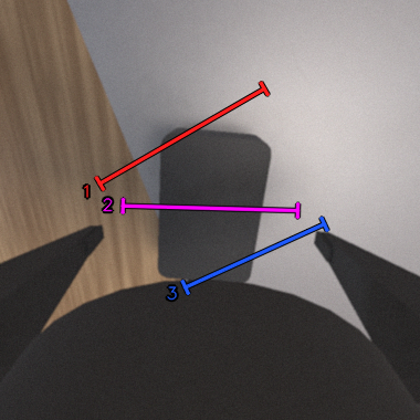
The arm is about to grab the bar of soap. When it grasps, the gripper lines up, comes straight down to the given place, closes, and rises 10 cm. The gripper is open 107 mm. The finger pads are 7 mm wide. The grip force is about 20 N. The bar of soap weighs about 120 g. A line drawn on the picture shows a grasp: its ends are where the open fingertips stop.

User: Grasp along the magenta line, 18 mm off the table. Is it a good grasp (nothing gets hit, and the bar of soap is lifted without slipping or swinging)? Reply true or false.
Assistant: true
